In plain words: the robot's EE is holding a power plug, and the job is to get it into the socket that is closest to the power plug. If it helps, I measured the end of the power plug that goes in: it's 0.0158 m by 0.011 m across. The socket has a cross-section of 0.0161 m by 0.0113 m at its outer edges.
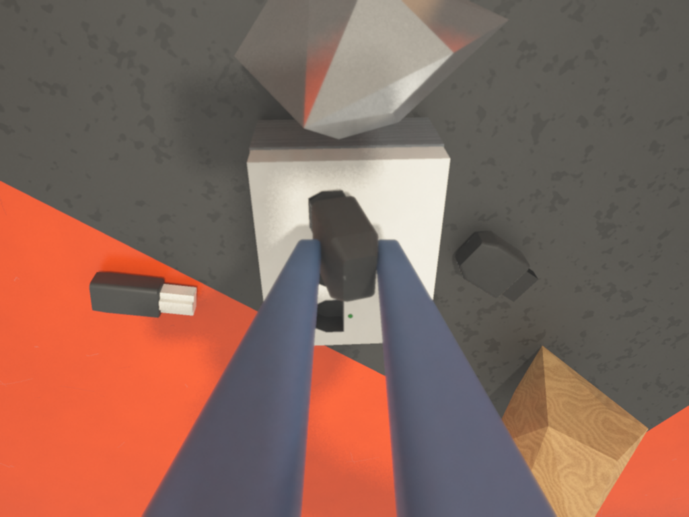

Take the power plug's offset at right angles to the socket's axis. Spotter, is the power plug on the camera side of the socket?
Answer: Yes

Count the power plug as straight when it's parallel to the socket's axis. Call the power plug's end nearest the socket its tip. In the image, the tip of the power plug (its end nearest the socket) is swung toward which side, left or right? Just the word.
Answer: left

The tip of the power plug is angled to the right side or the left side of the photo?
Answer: It is angled to the left side.

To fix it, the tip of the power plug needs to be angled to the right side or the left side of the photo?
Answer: It needs to be angled to the right side.

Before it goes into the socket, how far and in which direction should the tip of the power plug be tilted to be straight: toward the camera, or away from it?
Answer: 4.8° away from the camera
